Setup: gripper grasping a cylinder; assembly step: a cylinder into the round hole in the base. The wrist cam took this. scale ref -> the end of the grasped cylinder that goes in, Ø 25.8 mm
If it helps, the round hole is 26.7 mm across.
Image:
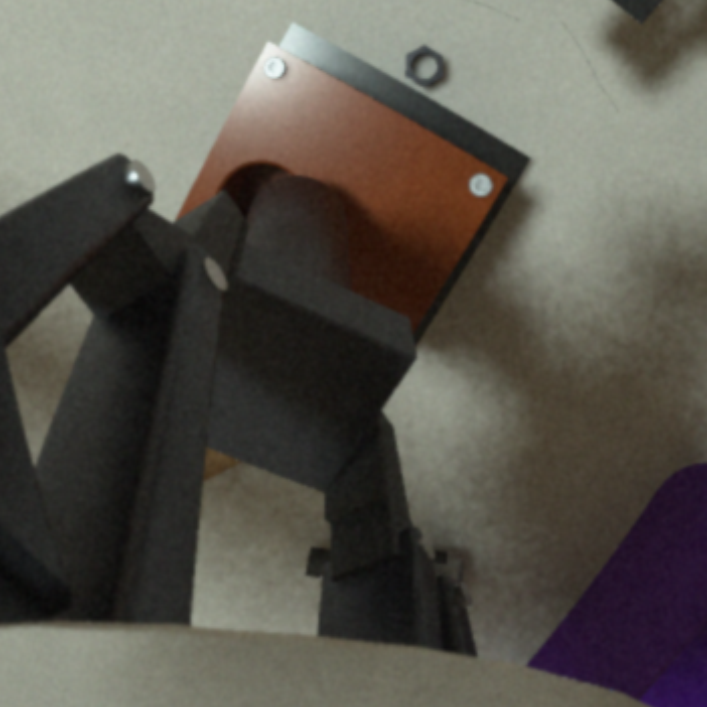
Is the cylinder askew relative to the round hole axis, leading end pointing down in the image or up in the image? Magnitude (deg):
up, 13.2 deg
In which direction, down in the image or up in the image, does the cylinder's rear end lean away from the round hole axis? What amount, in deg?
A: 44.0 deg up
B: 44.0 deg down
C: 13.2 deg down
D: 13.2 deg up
C
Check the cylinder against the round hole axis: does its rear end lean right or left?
right
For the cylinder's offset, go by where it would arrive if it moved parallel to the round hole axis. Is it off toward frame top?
No
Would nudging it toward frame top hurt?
No
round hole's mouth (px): (261, 210)
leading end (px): (297, 222)
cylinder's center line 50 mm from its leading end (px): (288, 311)
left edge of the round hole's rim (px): (216, 209)
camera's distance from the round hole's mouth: 20.0 cm
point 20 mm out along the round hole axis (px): (242, 219)
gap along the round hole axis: 1.14 cm
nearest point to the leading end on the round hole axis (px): (250, 215)
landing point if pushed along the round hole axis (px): (305, 216)
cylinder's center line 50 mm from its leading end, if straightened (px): (247, 255)
